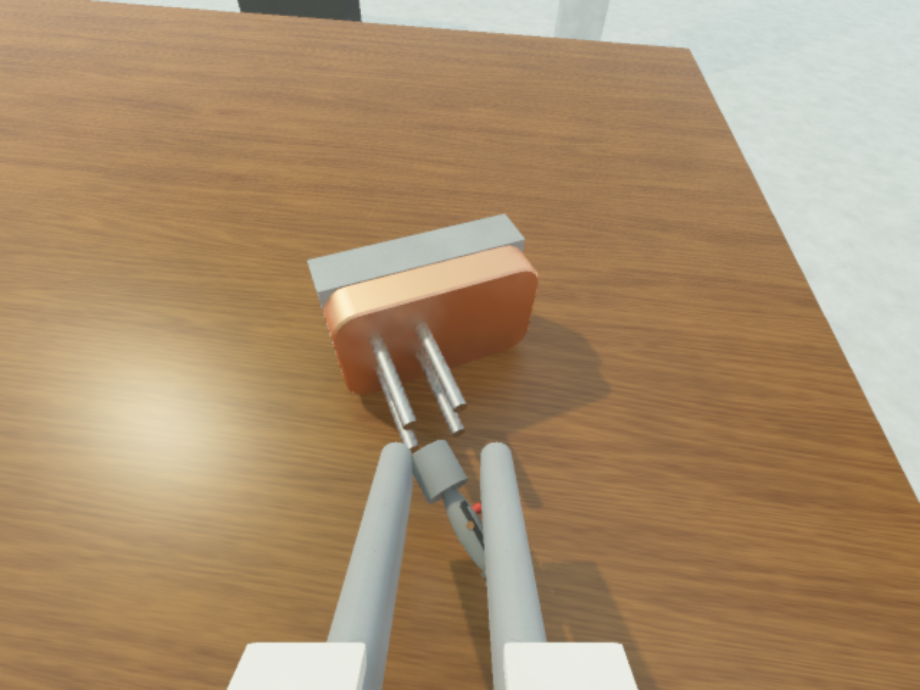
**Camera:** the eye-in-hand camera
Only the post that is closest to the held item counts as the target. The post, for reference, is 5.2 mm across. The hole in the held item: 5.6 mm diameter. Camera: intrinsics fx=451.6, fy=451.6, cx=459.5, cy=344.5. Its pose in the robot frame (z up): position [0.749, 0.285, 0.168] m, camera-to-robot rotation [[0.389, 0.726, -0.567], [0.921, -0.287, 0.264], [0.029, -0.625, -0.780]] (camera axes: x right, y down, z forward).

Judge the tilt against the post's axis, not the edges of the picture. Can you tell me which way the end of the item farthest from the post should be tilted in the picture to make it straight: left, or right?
Left
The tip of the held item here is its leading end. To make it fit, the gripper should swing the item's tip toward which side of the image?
Right
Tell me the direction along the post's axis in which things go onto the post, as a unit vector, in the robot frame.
[-1.00, 0.00, 0.00]
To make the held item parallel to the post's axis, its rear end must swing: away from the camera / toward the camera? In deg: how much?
Toward, 10.0 degrees
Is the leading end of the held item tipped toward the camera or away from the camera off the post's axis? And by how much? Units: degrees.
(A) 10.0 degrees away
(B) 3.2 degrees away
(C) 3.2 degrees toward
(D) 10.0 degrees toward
D
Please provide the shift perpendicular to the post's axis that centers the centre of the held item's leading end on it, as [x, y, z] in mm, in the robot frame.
[0.0, -2.0, 0.9]
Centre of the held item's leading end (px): (426, 451)
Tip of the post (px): (410, 425)
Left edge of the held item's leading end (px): (407, 463)
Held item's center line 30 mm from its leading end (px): (475, 540)
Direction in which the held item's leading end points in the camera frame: [-0.50, -0.77, 0.40]
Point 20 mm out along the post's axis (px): (431, 480)
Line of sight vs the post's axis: 62.0 degrees
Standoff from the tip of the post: 1.02 cm
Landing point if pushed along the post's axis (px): (415, 425)
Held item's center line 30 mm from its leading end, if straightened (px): (464, 544)
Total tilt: 12.0 degrees
